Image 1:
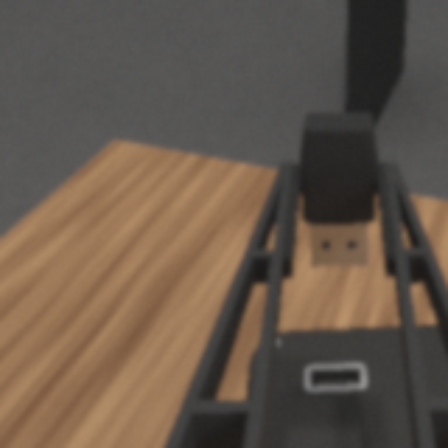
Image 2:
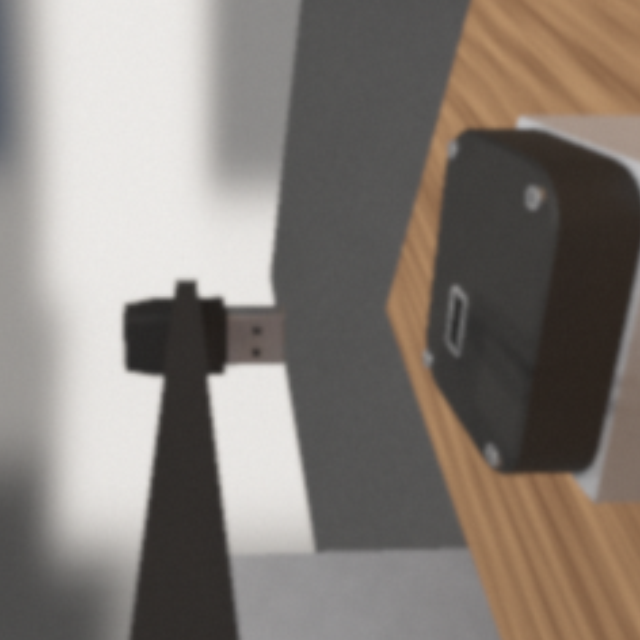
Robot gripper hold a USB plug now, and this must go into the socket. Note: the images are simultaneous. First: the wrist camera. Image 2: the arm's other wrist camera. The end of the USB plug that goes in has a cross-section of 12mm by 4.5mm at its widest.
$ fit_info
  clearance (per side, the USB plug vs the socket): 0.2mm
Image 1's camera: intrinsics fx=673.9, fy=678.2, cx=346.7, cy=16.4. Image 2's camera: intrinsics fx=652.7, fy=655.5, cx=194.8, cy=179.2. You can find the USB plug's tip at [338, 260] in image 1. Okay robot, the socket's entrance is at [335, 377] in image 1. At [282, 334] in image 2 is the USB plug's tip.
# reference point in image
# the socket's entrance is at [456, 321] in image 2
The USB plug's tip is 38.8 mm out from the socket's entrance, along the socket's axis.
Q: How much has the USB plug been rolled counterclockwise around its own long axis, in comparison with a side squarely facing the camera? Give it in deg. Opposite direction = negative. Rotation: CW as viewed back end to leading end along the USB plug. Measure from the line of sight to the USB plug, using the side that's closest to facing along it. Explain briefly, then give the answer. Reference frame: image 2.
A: Across its leading end, its midline runs from [281, 359] to [283, 309]
Square to the camera, that would run from [284, 364] to [281, 305]
So it's rolled about 33° clockwise
Final answer: -33
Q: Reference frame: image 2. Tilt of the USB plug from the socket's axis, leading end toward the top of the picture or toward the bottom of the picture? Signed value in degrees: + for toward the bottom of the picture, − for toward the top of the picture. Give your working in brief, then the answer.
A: Leading end at [282, 334]
30 mm back along its center line: [139, 337]
If it were straight, that would be at [139, 336]
The difference has a component of 0.5 px toward the bottom of the picture
At about 4.95 px/mm, that's 0.5 / 4.95 = 0.1 mm
Its back end leans asin(0.1 / 30) = 0° that way
Final answer: 0
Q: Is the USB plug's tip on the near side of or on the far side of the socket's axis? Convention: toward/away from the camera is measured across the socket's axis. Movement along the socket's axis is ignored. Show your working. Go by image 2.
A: Image 2: leading end at [282, 334], socket at [456, 321]
Image 1: leading end at [338, 260], socket at [335, 377]
Let g be the gap along the axis, d the offset away from image 2's camera, and s the offset downward in image 2
s ≈ 2.4 mm
In image 2 it looks 34.1 mm out along the axis: 0.92 g + 0.39 d = 34.1
In image 1 it looks 0.3 mm across the axis (right is positive): -0.55 d - 0.83 s = 0.3
Solving: g = 38.8 mm, d = -4.2 mm
Final answer: near side
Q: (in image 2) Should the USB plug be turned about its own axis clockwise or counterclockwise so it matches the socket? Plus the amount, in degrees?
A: 3° counterclockwise
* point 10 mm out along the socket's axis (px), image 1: [336, 345]
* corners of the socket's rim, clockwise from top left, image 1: [309, 369], [360, 367], [362, 384], [310, 387]
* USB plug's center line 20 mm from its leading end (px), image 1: [338, 179]
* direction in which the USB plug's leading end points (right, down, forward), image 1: [0.00, 0.94, 0.34]
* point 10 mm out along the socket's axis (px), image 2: [410, 321]
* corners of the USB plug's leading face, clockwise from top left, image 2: [282, 303], [285, 315], [283, 365], [280, 352]
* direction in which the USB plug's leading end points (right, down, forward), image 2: [1.00, -0.01, 0.01]
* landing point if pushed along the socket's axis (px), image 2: [465, 332]
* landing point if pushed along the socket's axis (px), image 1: [336, 394]
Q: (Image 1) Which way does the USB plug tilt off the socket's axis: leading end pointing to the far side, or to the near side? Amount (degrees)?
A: 1° to the near side
